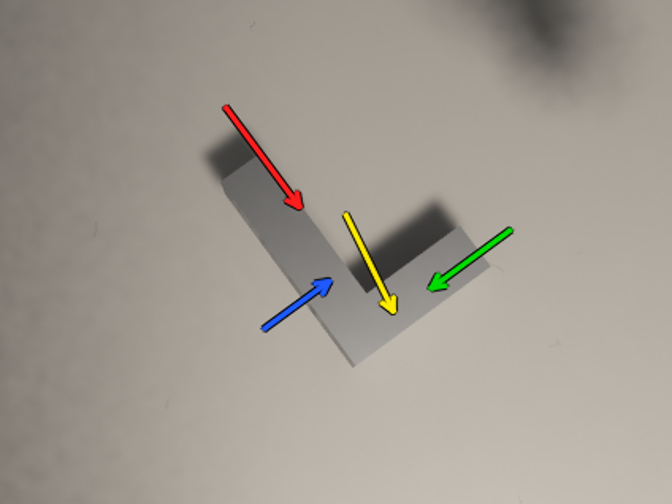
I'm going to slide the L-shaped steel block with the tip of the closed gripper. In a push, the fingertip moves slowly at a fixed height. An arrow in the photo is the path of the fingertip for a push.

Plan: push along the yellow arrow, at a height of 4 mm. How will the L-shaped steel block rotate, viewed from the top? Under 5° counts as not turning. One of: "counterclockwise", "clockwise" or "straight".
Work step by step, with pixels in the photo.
The push goes from [345, 214] to [393, 311].
In the photo, it goes mostly down.
The center of mass is at [347, 269].
The push's line passes right of the center of mass.
Pushing down, right of the center of mass, turns it clockwise.
Answer: clockwise
